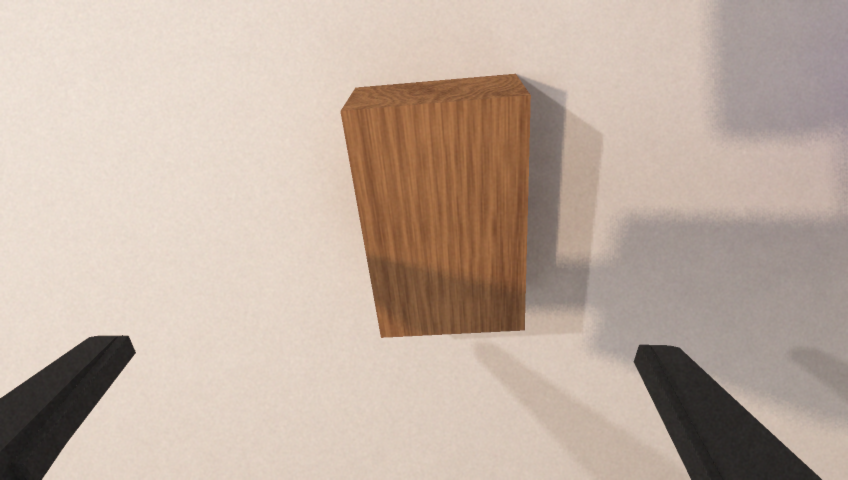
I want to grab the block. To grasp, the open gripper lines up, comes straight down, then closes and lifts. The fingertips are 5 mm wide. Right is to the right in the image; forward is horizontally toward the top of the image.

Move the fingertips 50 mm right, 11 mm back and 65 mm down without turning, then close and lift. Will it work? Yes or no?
No

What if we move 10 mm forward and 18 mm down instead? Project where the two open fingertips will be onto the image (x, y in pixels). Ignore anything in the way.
(164, 252) and (616, 259)
